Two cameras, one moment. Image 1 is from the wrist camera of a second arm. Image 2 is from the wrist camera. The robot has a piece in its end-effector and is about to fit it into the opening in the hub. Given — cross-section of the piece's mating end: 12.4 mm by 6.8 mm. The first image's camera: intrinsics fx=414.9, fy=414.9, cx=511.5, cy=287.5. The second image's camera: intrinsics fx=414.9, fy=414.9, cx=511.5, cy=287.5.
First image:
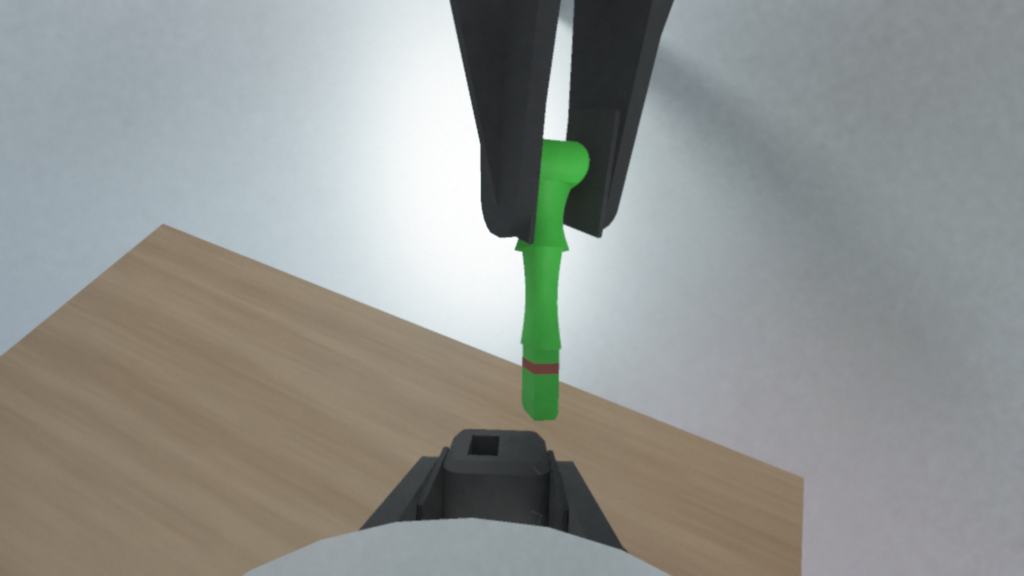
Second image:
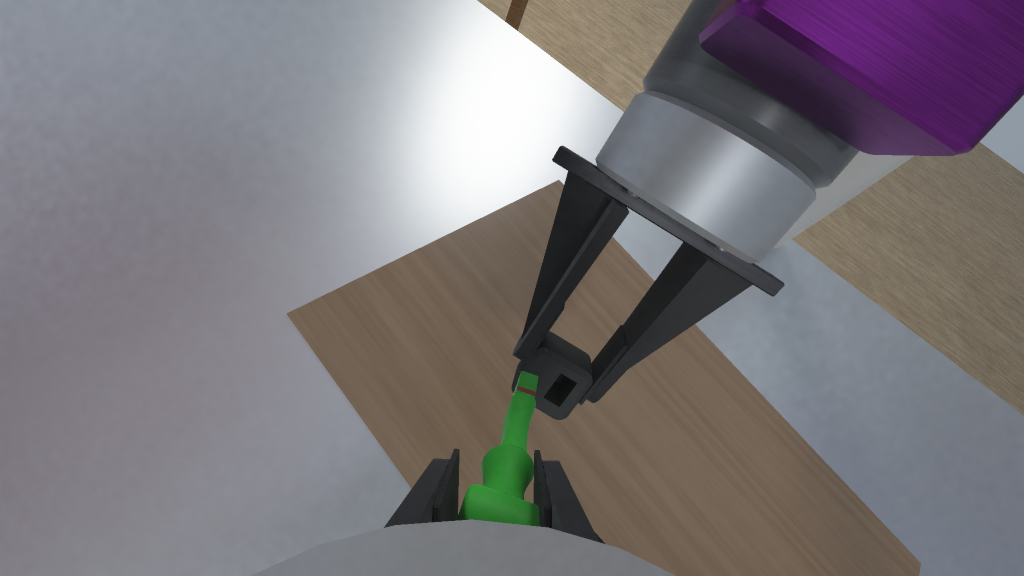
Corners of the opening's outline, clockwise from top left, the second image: [560, 373], [577, 383], [559, 407], [543, 397]
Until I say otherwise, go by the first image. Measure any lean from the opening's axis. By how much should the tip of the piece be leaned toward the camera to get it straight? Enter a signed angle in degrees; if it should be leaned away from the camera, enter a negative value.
-1.8°
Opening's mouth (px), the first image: [484, 444]
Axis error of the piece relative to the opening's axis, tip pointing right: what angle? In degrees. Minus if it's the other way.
1.0
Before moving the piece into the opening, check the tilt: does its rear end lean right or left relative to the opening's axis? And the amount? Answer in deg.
Left, 1.0 degrees
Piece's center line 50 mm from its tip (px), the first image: [541, 232]
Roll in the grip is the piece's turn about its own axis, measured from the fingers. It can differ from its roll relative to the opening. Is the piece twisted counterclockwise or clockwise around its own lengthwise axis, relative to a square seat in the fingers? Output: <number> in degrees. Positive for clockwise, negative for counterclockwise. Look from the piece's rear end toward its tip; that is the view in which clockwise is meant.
15.6
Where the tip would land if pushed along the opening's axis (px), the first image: [538, 445]
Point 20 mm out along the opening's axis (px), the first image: [486, 371]
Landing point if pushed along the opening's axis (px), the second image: [527, 374]
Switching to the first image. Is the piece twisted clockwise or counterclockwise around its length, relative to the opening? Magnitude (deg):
Counterclockwise, 13.1 degrees
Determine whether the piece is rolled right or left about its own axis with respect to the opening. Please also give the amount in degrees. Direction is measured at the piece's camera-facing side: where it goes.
Right, 13.1 degrees
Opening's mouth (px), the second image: [560, 390]
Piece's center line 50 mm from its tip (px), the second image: [504, 482]
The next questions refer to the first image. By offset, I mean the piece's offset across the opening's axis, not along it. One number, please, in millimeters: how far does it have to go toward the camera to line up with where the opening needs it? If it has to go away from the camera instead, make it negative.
+1 mm
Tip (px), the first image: [539, 414]
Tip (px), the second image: [525, 384]
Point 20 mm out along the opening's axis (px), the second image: [558, 419]
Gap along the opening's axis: 8 mm
